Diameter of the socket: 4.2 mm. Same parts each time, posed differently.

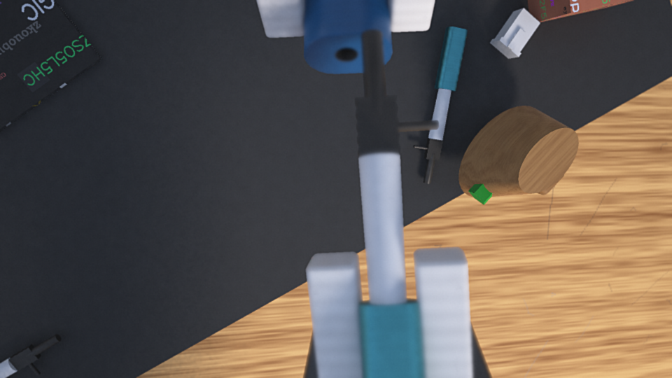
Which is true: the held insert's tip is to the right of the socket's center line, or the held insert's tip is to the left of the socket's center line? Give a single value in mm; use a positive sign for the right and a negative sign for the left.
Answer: 4.7
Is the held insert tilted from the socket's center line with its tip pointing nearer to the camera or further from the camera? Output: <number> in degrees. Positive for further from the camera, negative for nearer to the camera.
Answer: -15
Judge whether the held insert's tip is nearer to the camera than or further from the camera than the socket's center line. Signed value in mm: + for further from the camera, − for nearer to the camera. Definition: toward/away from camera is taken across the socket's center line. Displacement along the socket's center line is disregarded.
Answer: -8.1
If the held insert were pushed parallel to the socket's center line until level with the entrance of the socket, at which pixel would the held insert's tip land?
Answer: (371, 24)

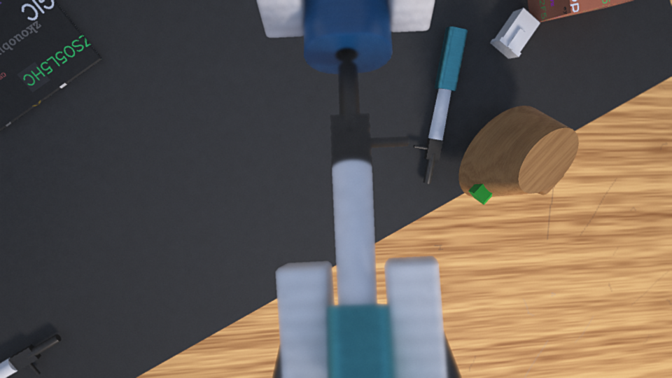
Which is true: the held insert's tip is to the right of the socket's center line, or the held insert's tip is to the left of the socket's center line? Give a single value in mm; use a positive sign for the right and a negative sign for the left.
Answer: 0.2
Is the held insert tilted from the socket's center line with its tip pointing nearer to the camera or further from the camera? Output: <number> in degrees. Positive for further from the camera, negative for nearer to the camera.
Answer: 2
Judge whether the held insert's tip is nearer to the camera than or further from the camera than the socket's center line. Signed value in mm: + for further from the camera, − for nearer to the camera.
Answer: 1.2
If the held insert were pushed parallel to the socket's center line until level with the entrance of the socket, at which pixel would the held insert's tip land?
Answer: (347, 58)

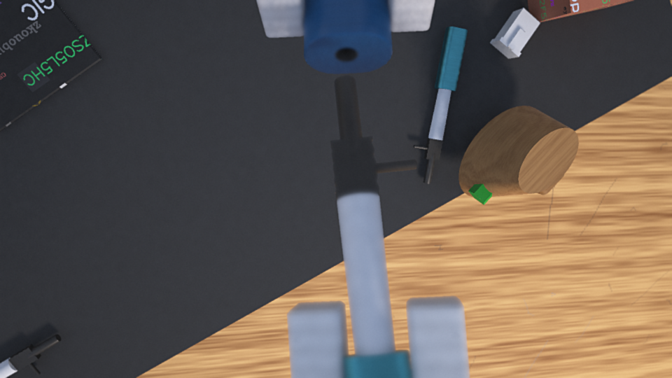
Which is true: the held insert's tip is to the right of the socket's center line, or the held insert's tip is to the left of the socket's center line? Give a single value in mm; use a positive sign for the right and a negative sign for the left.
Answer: -0.5
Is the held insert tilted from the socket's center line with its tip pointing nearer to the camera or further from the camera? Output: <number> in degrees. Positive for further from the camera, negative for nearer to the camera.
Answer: -5
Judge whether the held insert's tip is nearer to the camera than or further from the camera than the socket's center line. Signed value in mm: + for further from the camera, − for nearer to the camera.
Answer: -4.4
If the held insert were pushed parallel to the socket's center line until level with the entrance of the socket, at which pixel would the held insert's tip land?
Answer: (343, 39)

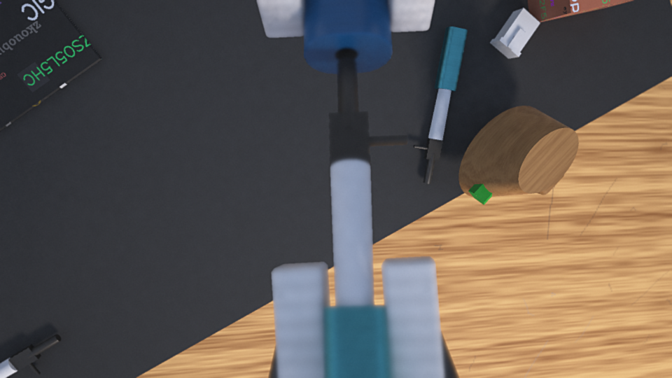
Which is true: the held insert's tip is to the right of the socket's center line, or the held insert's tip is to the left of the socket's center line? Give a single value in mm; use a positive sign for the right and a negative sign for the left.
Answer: 0.0
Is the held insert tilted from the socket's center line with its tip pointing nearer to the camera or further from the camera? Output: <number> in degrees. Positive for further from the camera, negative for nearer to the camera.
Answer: 0
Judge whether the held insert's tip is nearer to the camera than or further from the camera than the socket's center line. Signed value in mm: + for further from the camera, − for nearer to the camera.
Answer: 0.0
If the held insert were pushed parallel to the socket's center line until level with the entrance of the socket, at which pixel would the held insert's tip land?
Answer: (346, 54)

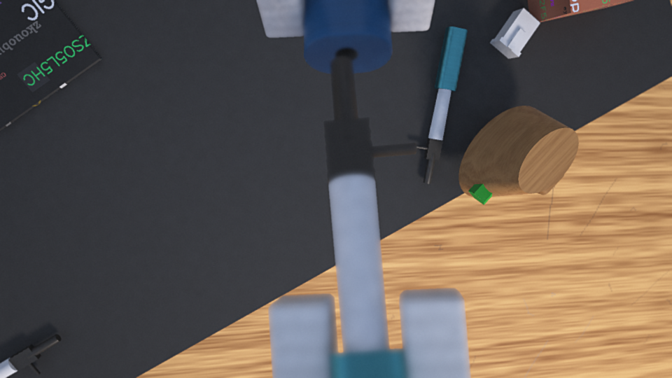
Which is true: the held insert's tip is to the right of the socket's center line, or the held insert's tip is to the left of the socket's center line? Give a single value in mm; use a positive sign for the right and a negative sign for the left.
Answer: -1.0
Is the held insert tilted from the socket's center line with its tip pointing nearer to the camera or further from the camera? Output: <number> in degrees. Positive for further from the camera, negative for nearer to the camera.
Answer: 0
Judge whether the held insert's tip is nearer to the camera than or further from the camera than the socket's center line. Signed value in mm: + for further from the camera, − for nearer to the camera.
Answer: -9.5
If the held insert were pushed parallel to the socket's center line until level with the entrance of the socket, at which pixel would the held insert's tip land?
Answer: (340, 20)

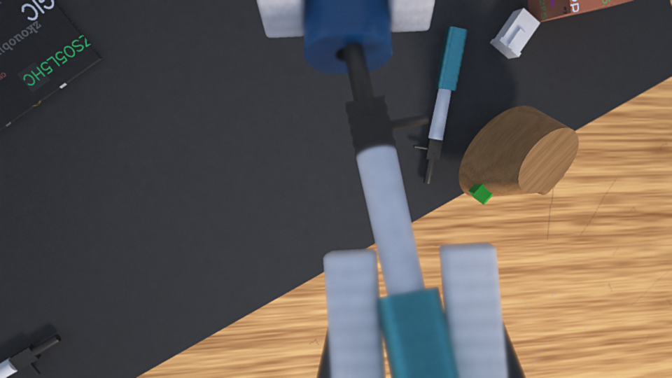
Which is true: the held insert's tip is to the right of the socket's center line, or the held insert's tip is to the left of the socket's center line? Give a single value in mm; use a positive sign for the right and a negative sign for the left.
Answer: 1.3
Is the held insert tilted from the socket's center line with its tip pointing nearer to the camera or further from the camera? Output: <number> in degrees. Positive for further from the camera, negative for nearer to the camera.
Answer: -3
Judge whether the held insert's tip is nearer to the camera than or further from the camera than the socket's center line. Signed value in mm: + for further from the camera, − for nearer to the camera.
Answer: -2.5
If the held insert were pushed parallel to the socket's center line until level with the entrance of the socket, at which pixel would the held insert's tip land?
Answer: (353, 46)

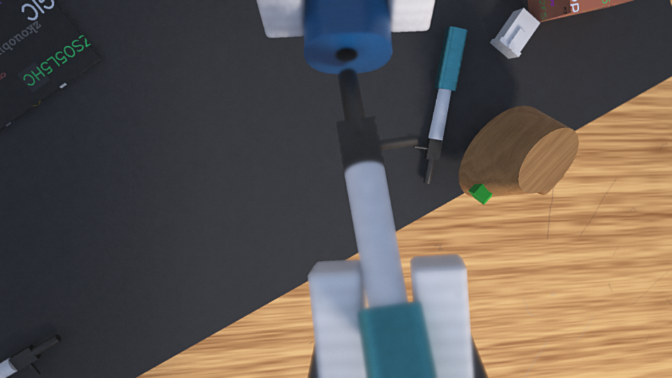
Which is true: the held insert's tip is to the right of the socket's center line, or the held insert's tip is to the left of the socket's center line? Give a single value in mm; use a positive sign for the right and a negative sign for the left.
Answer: 0.0
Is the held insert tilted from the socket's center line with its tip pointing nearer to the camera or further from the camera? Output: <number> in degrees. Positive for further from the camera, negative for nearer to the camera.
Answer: 6
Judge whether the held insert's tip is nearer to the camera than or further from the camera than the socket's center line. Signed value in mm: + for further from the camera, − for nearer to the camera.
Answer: 2.1
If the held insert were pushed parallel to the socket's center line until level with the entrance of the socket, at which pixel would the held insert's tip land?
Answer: (346, 61)

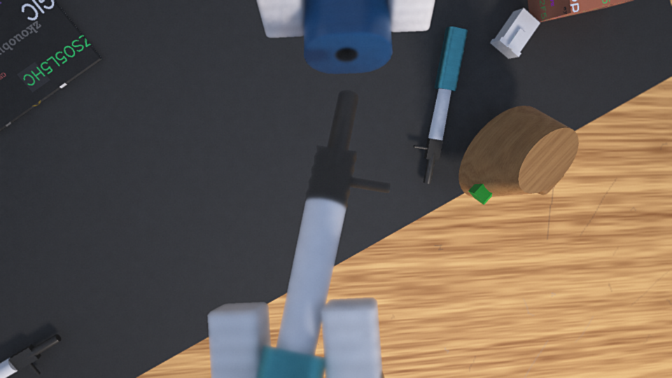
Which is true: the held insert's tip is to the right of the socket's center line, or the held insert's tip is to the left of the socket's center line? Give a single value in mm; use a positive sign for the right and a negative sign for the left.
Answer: 0.2
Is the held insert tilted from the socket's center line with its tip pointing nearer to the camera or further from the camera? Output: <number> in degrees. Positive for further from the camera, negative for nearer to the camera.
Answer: -1
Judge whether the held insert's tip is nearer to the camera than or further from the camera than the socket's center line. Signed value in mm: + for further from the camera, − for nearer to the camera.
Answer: 0.1
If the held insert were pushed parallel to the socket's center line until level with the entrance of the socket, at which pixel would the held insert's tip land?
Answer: (347, 55)
